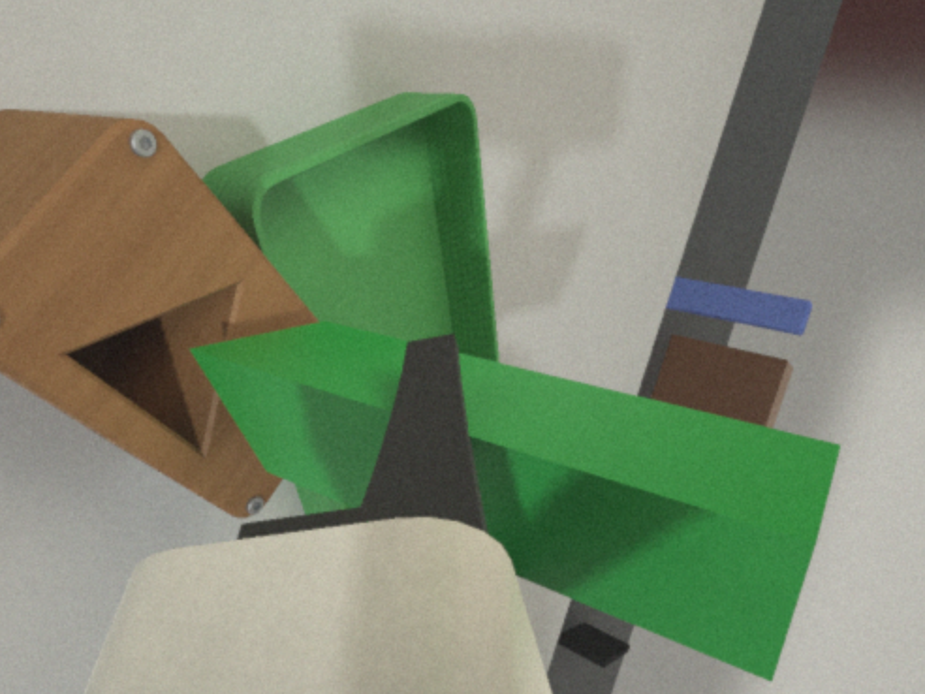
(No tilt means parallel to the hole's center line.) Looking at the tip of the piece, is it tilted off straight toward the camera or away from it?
Toward
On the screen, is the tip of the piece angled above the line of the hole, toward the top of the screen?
No
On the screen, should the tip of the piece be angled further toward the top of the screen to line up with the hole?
Yes
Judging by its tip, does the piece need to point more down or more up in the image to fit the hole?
up
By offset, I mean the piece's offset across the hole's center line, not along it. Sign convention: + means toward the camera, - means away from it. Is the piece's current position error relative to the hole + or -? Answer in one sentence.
The error is -.
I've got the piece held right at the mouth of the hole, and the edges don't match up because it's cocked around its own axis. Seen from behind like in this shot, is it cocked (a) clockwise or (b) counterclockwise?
a
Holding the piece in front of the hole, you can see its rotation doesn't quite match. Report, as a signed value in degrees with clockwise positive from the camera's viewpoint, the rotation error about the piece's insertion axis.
+14 degrees
